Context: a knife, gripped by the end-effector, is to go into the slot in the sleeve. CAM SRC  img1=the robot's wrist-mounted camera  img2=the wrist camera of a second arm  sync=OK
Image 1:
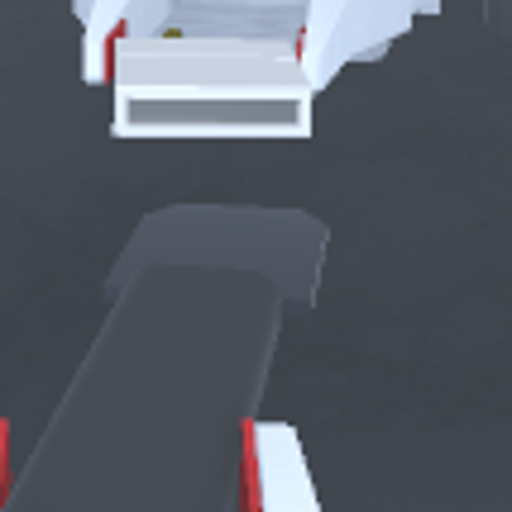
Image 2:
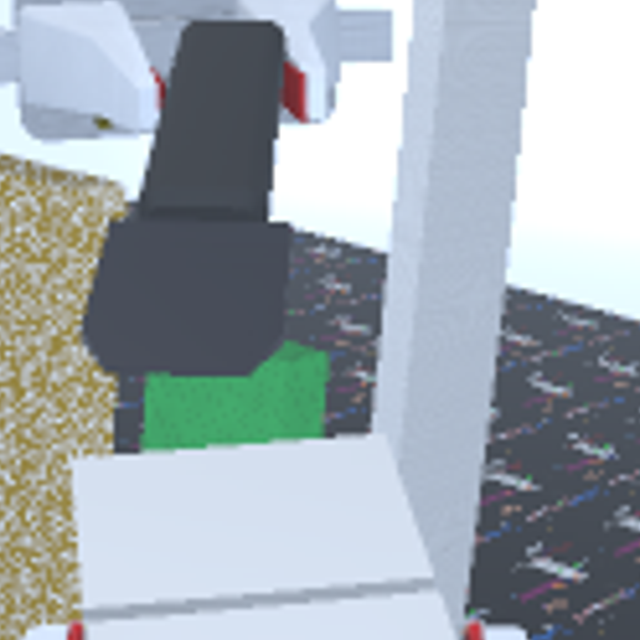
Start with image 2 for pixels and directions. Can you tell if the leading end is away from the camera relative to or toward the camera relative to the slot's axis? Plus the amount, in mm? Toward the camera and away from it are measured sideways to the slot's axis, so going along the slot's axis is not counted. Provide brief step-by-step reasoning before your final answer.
Image 2: leading end at [175, 372], slot at [228, 477]
Image 1: leading end at [242, 209], slot at [213, 112]
Let g be the gap along the axis, d the offset away from image 2's camera, and s the offset to the right in image 2
s ≈ -3.5 mm
In image 2 it looks 13.3 mm out along the axis: 0.59 g - 0.81 d - 0.01 s = 13.3
In image 1 it looks 14.2 mm out along the axis: 0.24 g + 0.91 d - 0.35 s = 14.2
Solving: g = 30.9 mm, d = 6.1 mm
Final answer: 6.1 mm away
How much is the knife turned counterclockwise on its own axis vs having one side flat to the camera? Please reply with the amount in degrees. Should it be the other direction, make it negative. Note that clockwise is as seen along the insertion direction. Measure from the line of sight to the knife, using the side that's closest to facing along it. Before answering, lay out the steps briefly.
Across its leading end, its midline runs from [105, 370] to [246, 373]
Square to the camera, that would run from [105, 360] to [245, 384]
So it's rolled about 10° clockwise
Final answer: -10
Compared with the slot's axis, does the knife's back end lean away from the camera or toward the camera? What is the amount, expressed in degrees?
1° away
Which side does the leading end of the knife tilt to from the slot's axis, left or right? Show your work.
Leading end at [175, 372]
50 mm back along its center line: [208, 186]
If it were straight, that would be at [143, 187]
The difference has a component of 63.9 px right
At about 7.03 px/mm, that's 63.9 / 7.03 = 9.1 mm
Its back end leans asin(9.1 / 50) = 10° that way, so its leading end points left
Final answer: Left
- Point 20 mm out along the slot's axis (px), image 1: [220, 144]
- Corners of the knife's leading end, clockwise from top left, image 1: [183, 202], [301, 209], [301, 216], [183, 208]
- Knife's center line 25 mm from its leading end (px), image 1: [219, 267]
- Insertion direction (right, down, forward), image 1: [-0.02, -0.33, 0.94]
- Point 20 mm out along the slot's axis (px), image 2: [207, 372]
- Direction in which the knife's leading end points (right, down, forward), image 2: [-0.04, 0.56, -0.83]
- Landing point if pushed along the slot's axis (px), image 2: [204, 531]
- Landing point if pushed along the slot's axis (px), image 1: [228, 151]
